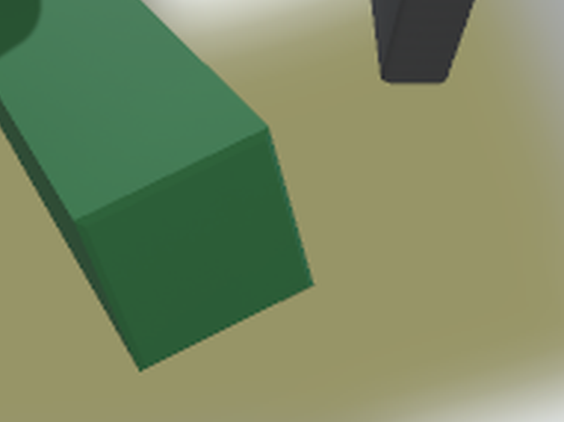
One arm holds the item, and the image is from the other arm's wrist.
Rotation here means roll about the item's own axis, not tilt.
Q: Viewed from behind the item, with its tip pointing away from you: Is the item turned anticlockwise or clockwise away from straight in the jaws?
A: clockwise
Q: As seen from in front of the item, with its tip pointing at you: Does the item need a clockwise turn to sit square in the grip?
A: yes
